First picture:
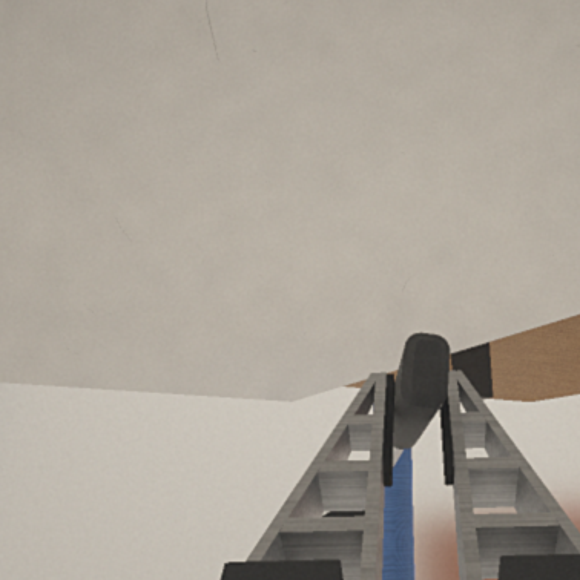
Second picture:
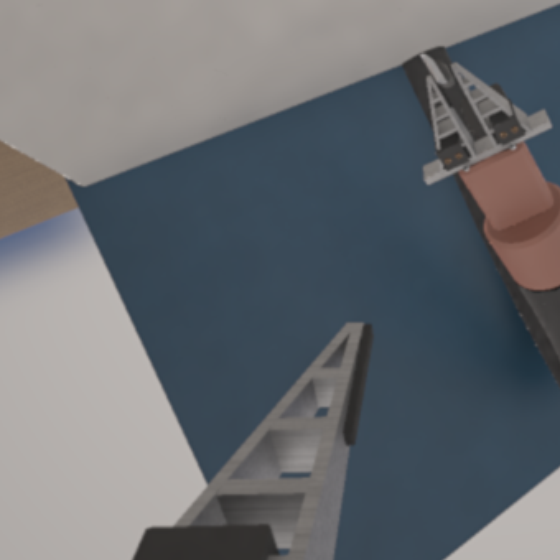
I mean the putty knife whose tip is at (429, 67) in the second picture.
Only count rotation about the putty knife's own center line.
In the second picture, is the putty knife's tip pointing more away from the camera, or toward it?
toward
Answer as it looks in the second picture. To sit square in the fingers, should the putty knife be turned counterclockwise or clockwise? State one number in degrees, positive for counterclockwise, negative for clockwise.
-6.6
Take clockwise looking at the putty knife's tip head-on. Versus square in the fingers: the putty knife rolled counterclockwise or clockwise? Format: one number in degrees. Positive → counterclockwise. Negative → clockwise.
6.6
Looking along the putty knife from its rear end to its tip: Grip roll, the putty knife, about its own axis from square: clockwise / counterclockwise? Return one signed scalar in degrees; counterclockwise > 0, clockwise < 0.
-6.6
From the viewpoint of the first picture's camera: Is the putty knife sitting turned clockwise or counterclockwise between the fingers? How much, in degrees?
clockwise, 6.6 deg
